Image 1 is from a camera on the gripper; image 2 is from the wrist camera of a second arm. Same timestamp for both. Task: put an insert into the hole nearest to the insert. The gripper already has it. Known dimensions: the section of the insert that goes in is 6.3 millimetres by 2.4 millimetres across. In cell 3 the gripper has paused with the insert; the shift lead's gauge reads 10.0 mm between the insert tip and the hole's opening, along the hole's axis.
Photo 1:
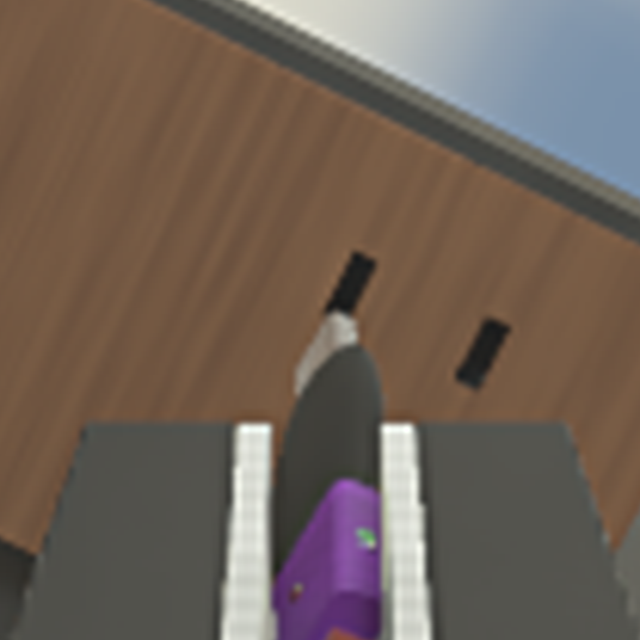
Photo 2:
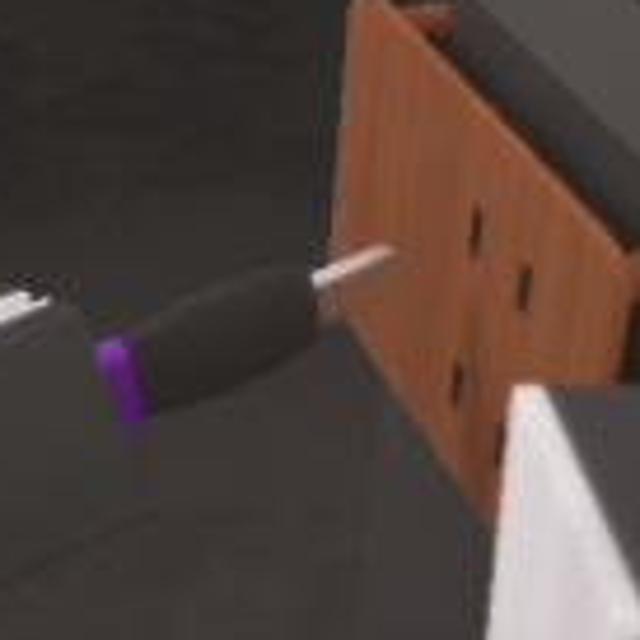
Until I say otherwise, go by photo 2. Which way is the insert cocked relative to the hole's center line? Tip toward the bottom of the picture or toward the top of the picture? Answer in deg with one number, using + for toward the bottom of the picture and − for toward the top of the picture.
-14
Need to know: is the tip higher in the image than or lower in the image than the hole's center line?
lower
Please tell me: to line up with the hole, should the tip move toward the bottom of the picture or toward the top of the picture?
up
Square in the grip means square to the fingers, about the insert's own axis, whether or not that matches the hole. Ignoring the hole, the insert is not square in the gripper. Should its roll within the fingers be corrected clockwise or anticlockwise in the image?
Anticlockwise
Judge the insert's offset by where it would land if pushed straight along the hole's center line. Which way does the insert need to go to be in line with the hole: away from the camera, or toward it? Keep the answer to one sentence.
It needs to go toward the camera.
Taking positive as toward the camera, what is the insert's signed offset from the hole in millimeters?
-1.8 mm
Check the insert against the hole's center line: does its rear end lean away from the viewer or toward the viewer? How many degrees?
2° toward
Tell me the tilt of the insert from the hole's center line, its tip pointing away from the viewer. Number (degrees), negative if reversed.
2
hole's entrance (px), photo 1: (350, 288)
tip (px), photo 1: (326, 341)
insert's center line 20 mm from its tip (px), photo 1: (326, 453)
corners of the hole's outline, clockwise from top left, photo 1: (353, 248), (380, 261), (346, 328), (320, 315)
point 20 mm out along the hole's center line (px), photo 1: (336, 330)
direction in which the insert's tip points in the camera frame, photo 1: [0.00, -0.43, 0.90]
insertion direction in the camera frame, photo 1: [0.07, -0.21, 0.98]
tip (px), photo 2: (393, 267)
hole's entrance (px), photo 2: (476, 232)
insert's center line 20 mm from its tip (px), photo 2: (242, 331)
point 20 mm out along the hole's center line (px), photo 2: (314, 256)
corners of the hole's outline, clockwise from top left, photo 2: (474, 203), (483, 214), (477, 262), (468, 251)
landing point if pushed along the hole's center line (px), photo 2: (472, 255)
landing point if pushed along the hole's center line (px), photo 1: (333, 320)
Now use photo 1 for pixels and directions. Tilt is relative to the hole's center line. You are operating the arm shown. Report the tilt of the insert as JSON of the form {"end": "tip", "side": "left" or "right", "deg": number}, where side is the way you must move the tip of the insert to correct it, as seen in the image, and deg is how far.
{"end": "tip", "side": "right", "deg": 4}
